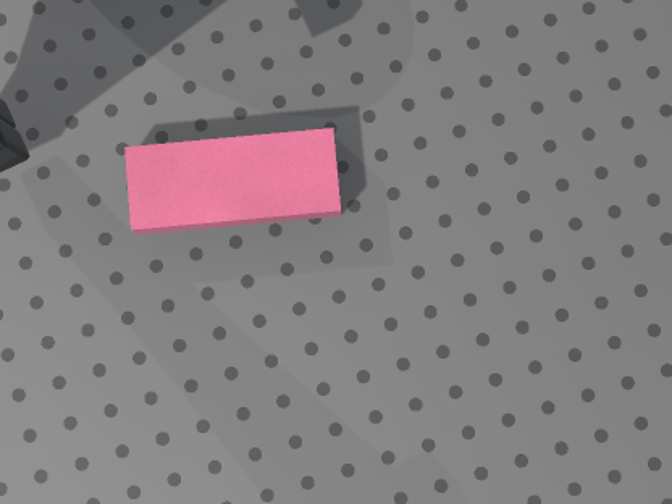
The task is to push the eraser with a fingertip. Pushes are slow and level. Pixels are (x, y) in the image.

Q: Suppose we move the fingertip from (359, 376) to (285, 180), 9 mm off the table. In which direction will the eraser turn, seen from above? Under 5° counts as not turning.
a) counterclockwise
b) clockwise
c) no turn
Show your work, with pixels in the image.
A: In the image, it goes mostly up.
The center of mass is at (234, 182).
The push's line passes right of the center of mass.
Pushing up, right of the center of mass, turns it counterclockwise.
Answer: a
